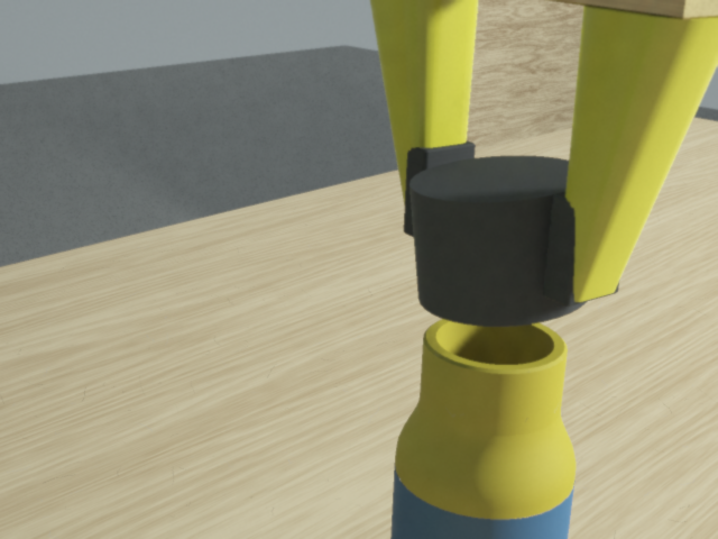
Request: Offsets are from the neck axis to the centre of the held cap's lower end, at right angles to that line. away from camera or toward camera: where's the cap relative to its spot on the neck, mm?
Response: toward camera, 5 mm
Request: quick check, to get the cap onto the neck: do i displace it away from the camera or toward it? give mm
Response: away from the camera, 5 mm
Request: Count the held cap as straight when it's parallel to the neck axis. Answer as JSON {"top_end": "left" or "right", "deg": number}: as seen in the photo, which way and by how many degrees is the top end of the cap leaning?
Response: {"top_end": "left", "deg": 7.0}
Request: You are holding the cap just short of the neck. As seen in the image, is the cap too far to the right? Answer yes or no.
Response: Yes
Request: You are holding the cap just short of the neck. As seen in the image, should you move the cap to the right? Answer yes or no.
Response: No
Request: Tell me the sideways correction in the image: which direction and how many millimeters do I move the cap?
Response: Left, 1 mm
